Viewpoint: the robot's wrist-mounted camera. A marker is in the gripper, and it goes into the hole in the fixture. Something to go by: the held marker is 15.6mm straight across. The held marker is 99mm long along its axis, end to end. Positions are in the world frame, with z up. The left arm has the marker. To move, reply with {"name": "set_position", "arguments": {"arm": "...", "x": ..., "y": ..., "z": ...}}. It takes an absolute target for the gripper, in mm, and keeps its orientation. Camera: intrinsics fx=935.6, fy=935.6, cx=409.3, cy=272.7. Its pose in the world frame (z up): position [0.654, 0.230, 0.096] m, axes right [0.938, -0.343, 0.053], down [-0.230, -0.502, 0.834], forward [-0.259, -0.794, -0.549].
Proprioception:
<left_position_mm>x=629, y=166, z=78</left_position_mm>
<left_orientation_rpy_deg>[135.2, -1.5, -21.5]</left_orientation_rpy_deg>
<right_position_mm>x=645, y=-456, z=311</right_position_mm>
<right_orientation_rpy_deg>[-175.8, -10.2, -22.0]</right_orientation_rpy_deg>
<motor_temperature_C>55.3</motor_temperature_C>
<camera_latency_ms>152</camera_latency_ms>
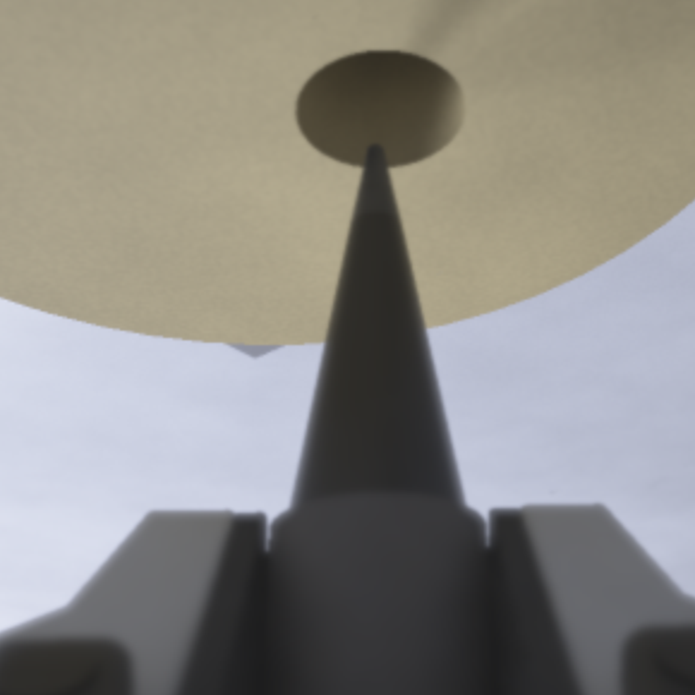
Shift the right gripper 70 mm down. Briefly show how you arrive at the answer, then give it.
Now at x=645, y=-456, z=311
Move by x=0, y=0, z=-70
x: 645 + 0 = 645
y: -456 + 0 = -456
z: 311 - 70 = 241
Answer: {"name": "set_position", "arguments": {"arm": "right", "x": 645, "y": -456, "z": 241}}
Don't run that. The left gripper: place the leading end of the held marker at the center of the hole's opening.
{"name": "set_position", "arguments": {"arm": "left", "x": 630, "y": 165, "z": 73}}
